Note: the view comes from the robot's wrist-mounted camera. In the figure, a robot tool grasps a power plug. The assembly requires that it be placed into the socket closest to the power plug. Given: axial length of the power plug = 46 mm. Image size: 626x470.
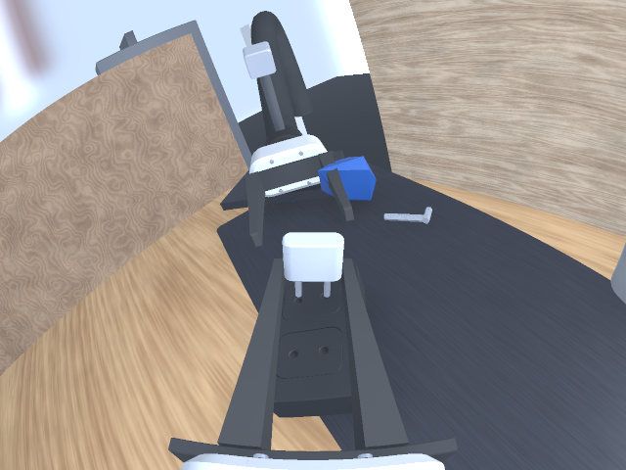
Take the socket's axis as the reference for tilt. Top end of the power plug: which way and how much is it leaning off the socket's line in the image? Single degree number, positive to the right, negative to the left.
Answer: 17.8°

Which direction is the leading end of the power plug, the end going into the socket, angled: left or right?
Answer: left

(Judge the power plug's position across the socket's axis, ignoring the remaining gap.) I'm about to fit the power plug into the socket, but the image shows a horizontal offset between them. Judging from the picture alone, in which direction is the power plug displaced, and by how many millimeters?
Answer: Right, 1.8 mm.

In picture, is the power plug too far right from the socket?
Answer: Yes

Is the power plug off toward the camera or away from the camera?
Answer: toward the camera
